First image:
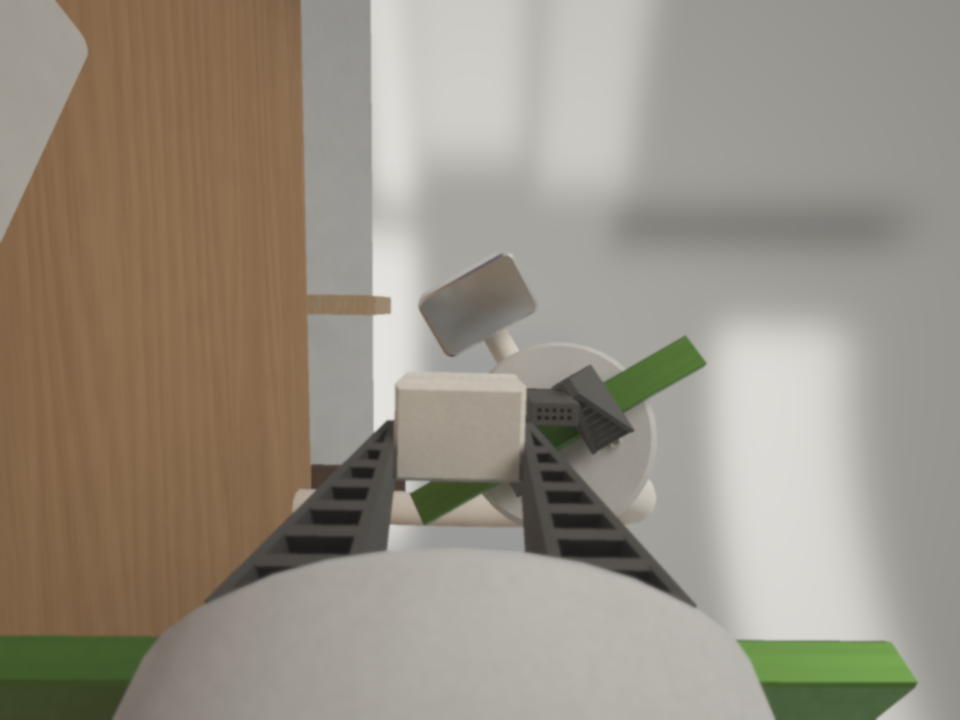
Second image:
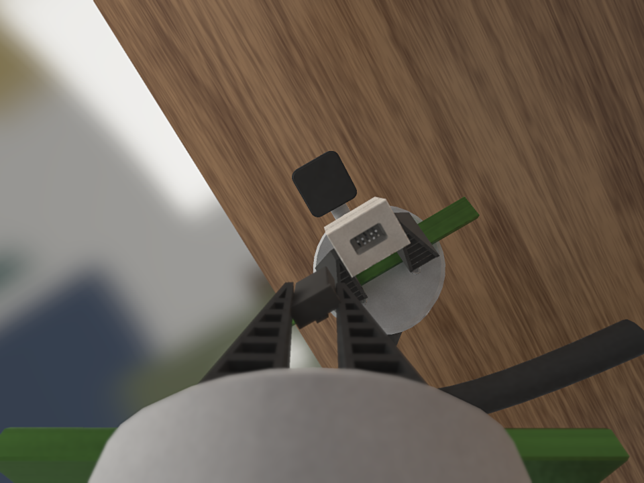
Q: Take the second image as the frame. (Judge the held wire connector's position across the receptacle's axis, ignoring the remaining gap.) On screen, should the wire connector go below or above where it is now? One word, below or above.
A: above
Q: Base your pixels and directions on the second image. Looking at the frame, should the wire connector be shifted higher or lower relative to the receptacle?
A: Higher
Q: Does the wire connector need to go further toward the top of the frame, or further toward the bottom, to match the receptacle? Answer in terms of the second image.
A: Further toward the top
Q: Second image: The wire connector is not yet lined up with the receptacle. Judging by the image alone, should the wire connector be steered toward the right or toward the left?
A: Toward the right
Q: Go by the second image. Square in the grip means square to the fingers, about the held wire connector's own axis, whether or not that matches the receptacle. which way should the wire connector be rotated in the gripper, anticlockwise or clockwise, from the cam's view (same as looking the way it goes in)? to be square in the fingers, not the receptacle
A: clockwise
